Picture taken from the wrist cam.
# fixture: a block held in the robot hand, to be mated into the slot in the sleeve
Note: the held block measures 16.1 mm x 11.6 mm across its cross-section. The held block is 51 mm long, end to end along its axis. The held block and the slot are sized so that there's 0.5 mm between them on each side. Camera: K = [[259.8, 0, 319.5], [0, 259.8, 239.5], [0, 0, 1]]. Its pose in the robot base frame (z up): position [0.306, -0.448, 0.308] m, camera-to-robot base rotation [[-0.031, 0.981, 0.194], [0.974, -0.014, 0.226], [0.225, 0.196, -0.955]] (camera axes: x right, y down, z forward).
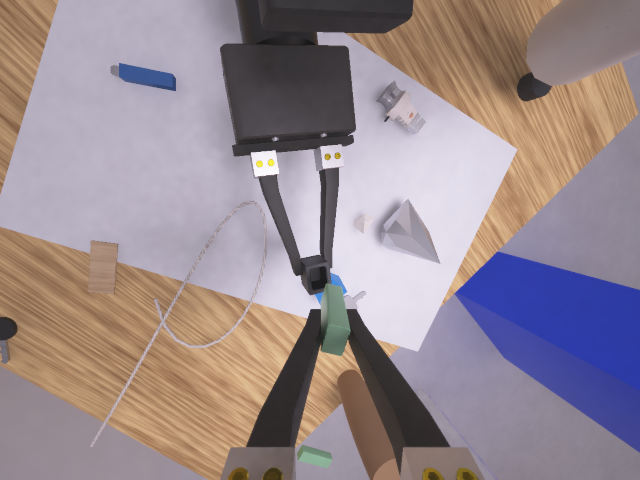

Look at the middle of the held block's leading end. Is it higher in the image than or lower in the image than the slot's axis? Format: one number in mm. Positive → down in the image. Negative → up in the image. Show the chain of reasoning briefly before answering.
Leading end at (331, 295), slot at (319, 278)
Gap along the axis ≈ 25.3 mm
Pushed straight in, it lands at (320, 282)
Its miss has a component of 4.4 px down in the image
Scale that way ≈ 1.24 px/mm
Offset = 4.4 / 1.24 = 3.5 mm
=> 3.5
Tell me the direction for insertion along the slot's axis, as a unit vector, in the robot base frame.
[0.02, -0.08, -1.00]
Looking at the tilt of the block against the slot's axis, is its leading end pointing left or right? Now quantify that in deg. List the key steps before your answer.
Leading end at (331, 295)
50 mm back along its center line: (335, 340)
If it were straight, that would be at (364, 332)
The difference has a component of 27.9 px left
At about 1.88 px/mm, that's 27.9 / 1.88 = 14.8 mm
Its tail end leans asin(14.8 / 50) = 17° that way, so its leading end points right
=> right, 17°
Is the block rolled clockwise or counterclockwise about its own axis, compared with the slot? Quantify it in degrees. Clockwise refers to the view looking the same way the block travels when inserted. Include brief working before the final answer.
Across its leading end, its midline runs from (323, 293) to (338, 297)
Matched to the slot, that would run from (323, 296) to (338, 294)
So it's rolled about 22° clockwise
=> clockwise, 22°
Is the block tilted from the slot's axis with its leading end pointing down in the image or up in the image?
up
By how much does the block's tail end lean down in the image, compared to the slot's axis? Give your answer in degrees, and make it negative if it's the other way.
3
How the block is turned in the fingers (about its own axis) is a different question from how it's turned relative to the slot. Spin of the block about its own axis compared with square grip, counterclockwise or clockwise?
clockwise
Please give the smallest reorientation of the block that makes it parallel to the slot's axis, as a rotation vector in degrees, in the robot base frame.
[-17, -4, 0]
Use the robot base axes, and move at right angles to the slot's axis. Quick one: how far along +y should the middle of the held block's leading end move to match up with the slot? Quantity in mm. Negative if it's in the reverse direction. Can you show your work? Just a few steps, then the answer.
Move right ≈ -0.7 mm, along [-0.03, 1.00, -0.08]
Move down in the image ≈ -3.6 mm, along [1.00, 0.03, 0.02]
y: -0.7 × 1.0 + -3.6 × 0.03 = -0.8 mm
=> -0.8
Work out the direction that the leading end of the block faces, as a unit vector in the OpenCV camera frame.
[0.00, -0.24, 0.97]
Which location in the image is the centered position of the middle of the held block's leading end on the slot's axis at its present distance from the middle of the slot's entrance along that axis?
(330, 290)
